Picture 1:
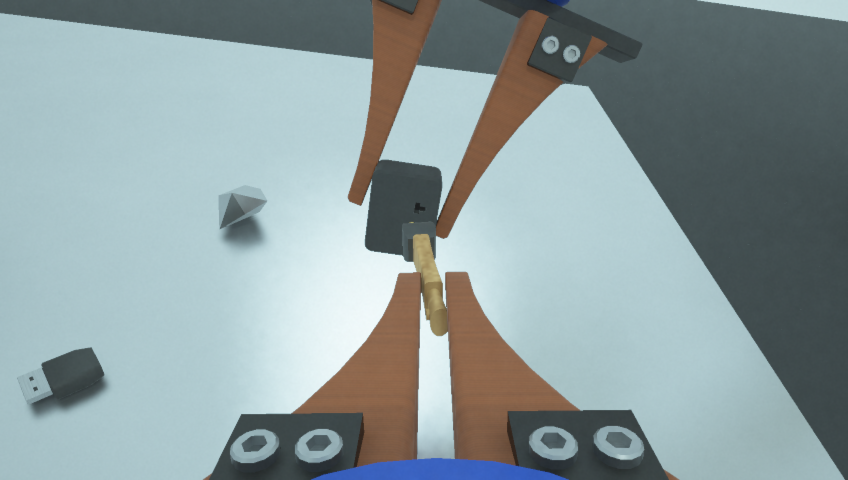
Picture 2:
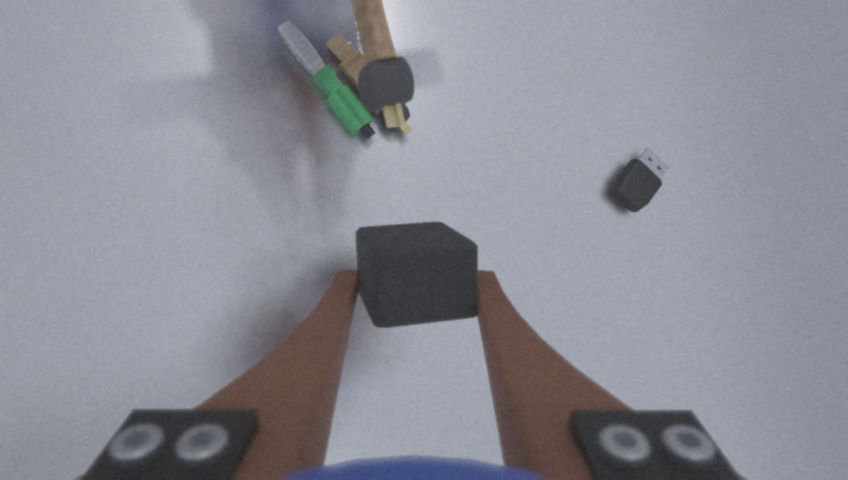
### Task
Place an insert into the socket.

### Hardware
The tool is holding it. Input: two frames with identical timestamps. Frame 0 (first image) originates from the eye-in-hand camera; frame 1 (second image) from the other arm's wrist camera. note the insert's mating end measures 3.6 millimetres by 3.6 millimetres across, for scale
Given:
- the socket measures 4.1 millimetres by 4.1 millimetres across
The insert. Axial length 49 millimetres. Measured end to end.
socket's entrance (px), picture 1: [420, 208]
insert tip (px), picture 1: [415, 226]
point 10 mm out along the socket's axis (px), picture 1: [419, 217]
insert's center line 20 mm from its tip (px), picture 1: [423, 259]
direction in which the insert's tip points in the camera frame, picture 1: [-0.14, -0.49, 0.86]
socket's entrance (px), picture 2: [391, 238]
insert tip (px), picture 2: [395, 126]
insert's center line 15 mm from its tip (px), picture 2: [380, 60]
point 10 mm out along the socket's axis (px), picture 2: [389, 197]
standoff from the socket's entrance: 26.7 mm
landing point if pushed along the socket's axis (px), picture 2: [399, 240]
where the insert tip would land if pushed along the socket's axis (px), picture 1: [416, 202]

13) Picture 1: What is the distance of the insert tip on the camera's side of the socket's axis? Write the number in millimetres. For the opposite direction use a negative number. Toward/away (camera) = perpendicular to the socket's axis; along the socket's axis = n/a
2.3

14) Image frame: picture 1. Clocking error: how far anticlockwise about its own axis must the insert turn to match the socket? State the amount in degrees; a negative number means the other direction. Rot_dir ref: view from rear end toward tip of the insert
-10

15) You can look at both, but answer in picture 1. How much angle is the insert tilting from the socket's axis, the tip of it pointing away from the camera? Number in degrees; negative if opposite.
-9

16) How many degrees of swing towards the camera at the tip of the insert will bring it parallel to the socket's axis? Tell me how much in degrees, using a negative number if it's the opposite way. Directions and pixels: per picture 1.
-9

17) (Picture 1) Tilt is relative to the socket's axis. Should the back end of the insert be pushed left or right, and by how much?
Left, 9°

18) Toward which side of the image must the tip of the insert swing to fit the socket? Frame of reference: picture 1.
Right

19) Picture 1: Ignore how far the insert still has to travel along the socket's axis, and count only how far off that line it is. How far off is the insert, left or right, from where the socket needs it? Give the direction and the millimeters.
1.4 mm left

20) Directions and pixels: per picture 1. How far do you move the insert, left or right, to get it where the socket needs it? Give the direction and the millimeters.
1.4 mm right

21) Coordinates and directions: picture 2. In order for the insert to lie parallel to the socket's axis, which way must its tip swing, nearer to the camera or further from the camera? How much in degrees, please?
6° further

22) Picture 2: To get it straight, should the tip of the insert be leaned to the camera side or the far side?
Lean it 6° to the far side.

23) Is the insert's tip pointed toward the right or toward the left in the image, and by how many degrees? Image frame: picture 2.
Toward the right, 11°
